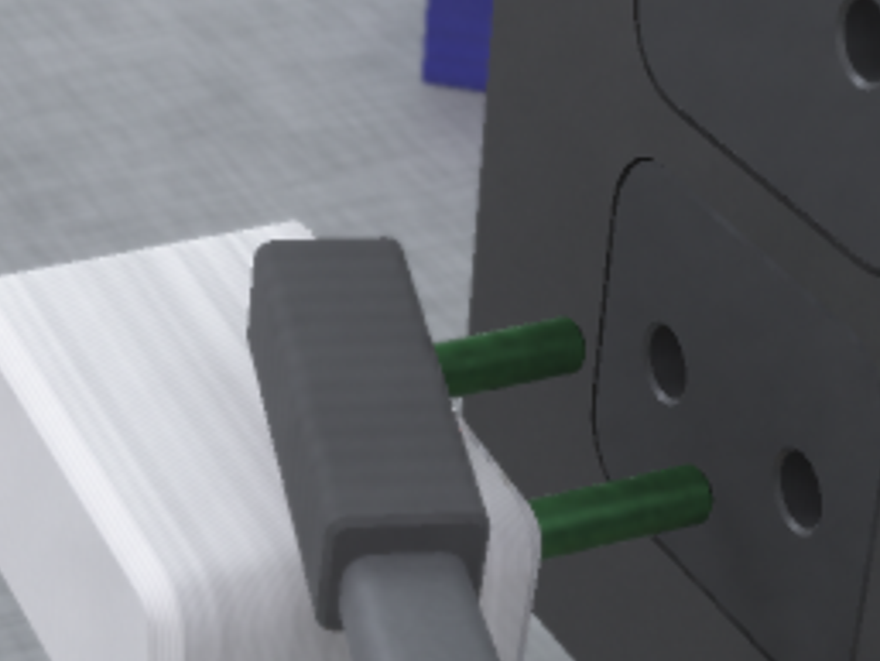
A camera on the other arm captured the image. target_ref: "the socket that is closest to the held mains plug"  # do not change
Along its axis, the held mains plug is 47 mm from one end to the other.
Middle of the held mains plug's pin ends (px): x=636, y=415
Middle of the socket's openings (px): x=728, y=425
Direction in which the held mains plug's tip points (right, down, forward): [0.92, -0.20, 0.33]
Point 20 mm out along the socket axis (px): x=488, y=478
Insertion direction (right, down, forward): [0.92, -0.20, 0.33]
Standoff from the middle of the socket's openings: 7.3 mm
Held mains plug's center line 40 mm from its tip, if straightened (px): x=132, y=526
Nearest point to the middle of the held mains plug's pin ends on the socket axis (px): x=642, y=444
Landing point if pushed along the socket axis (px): x=722, y=397
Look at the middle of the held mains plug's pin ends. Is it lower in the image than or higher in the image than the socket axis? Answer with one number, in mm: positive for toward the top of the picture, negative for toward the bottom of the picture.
2.1
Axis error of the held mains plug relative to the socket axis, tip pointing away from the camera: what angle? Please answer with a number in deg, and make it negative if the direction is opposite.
0
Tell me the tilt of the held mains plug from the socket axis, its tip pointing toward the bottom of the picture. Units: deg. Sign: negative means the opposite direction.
0
